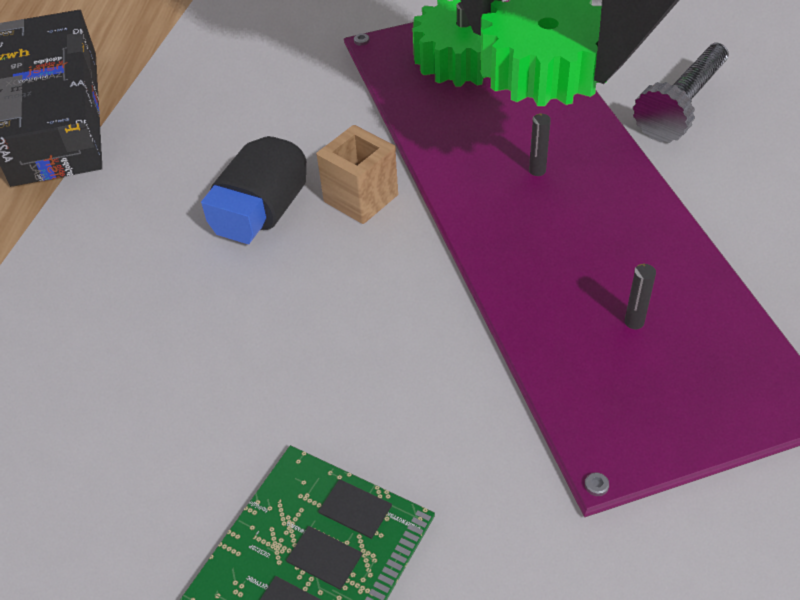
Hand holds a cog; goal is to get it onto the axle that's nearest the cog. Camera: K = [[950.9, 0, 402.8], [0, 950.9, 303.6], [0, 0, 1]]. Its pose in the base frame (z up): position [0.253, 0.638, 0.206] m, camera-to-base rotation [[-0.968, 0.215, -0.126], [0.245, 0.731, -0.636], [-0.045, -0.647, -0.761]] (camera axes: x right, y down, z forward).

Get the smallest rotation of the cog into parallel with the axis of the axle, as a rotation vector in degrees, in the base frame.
[0, 0, 0]
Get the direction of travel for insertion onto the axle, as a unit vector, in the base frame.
[0.00, 0.00, -1.00]
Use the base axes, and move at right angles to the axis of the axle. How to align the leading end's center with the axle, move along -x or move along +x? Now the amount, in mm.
-x, 2.2 mm
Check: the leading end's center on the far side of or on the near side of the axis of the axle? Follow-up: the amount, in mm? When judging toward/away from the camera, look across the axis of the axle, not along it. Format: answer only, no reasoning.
near side, 4.9 mm
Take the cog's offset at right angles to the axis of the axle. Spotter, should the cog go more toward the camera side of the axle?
No
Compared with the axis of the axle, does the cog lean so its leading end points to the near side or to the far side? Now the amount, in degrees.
0.0°
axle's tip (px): [541, 119]
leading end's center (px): [544, 65]
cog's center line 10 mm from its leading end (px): [547, 34]
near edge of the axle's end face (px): [541, 124]
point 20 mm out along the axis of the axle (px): [546, 63]
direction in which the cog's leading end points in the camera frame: [0.05, 0.65, 0.76]
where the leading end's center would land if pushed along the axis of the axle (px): [539, 129]
